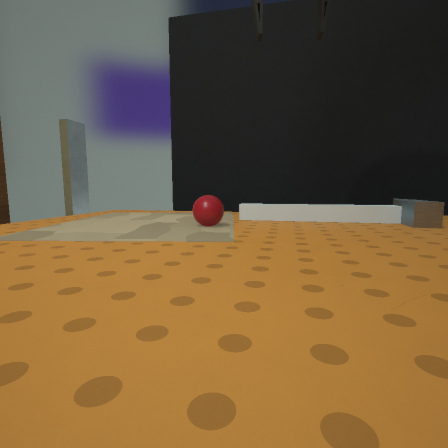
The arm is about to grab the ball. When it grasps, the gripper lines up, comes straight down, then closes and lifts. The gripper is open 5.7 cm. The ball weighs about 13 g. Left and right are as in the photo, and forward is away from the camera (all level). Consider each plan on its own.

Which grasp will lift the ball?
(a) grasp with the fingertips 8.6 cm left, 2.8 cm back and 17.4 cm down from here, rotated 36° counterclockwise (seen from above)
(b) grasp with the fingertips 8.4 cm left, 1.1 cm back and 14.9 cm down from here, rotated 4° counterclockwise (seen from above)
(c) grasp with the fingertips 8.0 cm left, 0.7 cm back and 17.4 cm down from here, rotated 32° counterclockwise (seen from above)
(c)
